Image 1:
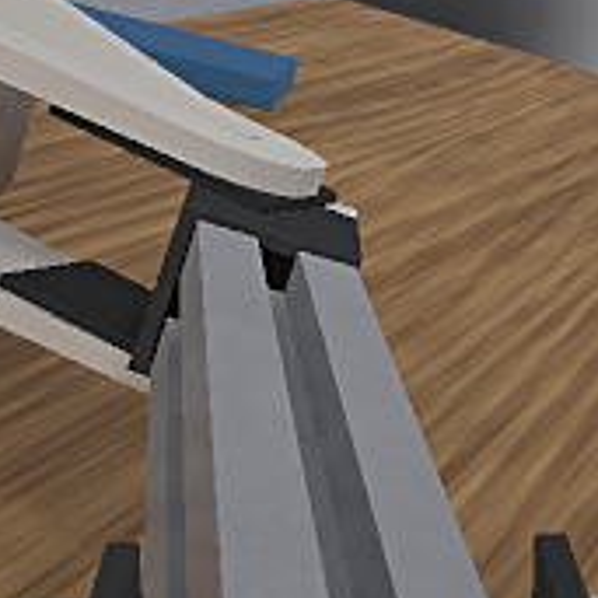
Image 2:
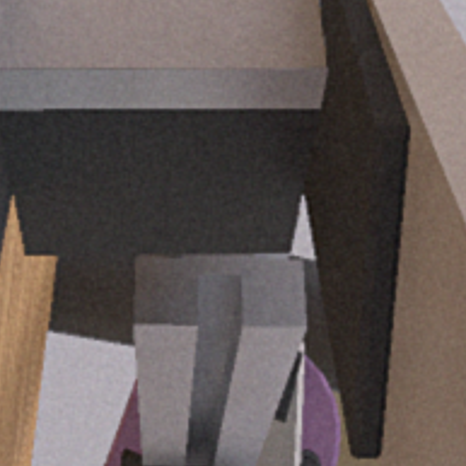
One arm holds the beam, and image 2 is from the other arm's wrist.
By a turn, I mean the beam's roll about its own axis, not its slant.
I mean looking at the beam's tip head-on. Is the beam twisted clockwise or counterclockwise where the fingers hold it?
Counterclockwise
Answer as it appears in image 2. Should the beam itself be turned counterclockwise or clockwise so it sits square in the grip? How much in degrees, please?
20° clockwise
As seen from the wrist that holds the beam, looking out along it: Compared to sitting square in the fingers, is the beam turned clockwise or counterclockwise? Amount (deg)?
20° clockwise
